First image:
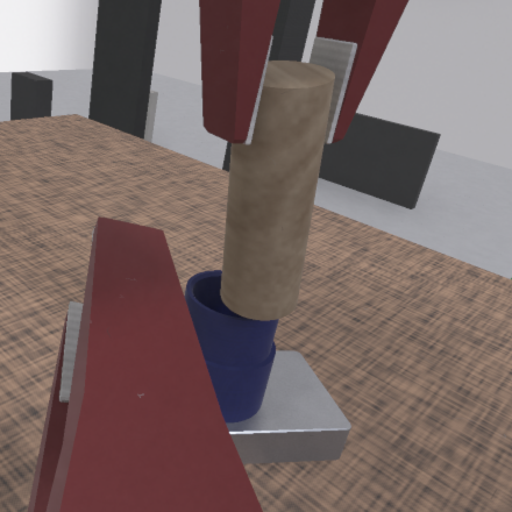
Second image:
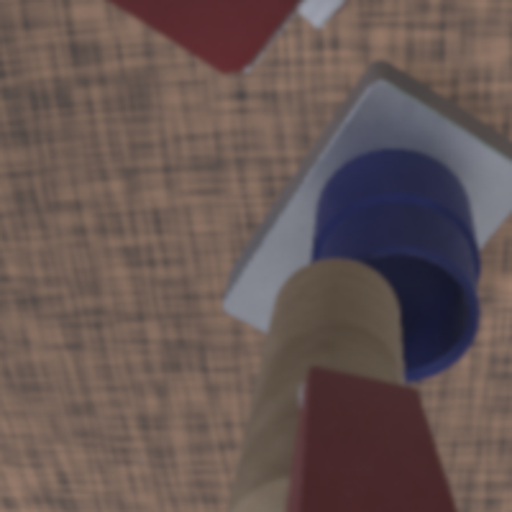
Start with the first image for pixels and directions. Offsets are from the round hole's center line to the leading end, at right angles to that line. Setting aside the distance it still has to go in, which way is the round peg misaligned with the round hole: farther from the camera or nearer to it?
Nearer
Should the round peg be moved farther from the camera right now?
Yes
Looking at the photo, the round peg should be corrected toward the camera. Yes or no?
No
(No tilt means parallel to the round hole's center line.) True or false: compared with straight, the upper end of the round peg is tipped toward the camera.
True
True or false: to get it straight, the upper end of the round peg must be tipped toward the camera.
False
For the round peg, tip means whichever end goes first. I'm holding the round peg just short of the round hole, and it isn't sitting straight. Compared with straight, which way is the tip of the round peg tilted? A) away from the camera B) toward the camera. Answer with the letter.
A
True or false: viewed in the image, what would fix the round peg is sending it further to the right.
False
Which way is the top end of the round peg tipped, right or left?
It's tipped left.
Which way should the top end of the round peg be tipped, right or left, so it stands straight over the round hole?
It should be tipped right.
